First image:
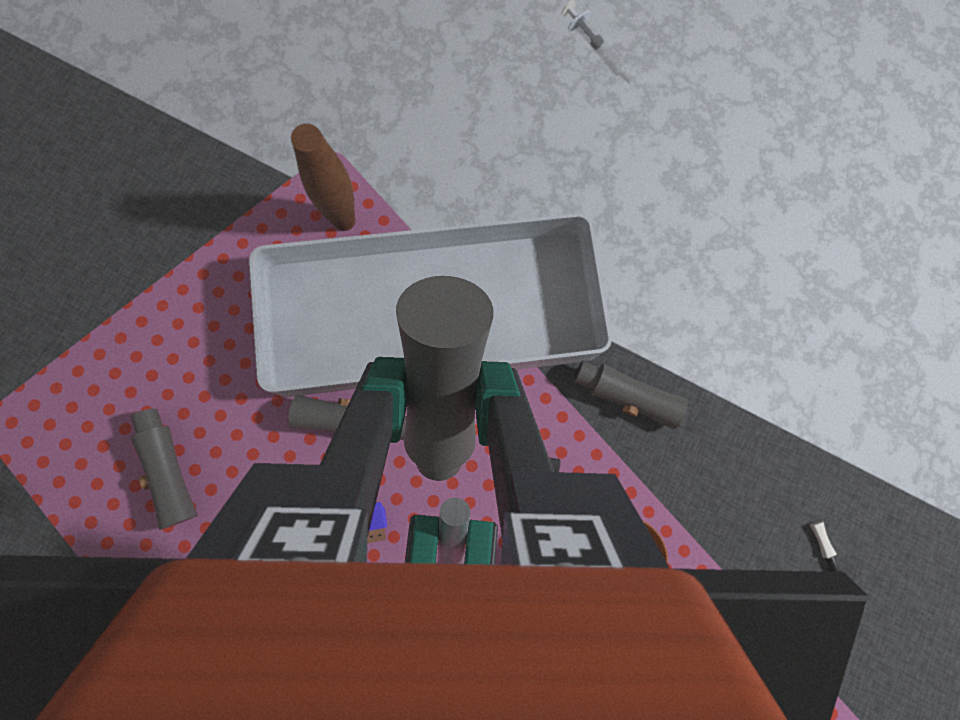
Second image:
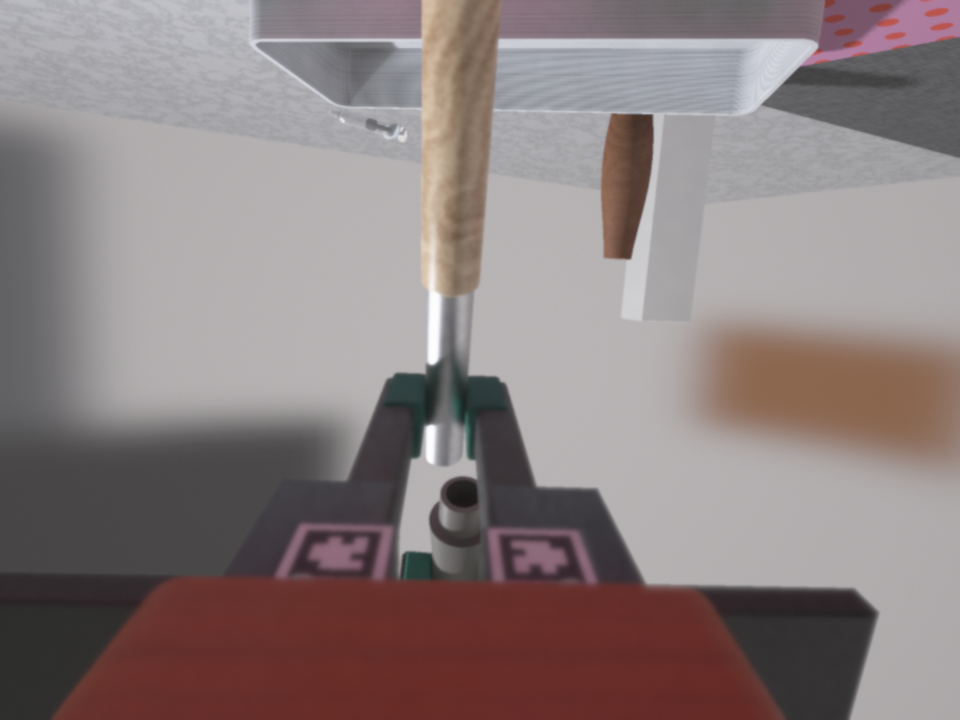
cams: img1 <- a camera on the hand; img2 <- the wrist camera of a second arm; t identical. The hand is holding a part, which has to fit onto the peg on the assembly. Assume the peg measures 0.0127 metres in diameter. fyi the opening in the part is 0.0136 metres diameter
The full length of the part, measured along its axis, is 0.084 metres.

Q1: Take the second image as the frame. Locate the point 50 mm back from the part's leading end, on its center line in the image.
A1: [457, 569]

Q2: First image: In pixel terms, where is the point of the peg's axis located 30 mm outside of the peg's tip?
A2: [458, 476]

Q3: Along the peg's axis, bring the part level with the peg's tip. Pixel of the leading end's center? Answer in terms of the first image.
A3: [437, 495]

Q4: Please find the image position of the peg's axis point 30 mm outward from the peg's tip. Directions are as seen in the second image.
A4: [441, 506]

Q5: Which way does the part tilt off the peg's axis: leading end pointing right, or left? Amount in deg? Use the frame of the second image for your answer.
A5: 0 deg

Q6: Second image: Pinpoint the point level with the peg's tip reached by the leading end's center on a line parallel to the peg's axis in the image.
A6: [467, 438]

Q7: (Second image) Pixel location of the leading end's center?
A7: [463, 493]

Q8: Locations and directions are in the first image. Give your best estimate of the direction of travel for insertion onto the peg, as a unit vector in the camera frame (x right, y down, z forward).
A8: [-0.08, 0.64, 0.76]

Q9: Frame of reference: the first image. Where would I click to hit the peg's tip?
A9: [455, 511]

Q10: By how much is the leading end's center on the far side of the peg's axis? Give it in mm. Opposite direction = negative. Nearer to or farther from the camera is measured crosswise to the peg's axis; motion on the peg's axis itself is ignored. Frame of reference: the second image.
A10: 6.5

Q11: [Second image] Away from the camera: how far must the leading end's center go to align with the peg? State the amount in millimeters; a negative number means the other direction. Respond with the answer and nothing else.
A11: -6.5

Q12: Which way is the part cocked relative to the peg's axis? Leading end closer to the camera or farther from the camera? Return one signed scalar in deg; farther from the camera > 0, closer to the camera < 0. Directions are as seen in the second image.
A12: 2

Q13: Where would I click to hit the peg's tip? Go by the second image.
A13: [443, 452]

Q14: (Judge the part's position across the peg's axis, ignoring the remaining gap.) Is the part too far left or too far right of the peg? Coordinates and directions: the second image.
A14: right

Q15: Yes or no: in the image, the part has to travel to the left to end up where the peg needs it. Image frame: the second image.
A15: Yes

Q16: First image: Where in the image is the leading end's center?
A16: [439, 459]

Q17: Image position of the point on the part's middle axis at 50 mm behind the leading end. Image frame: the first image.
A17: [442, 384]
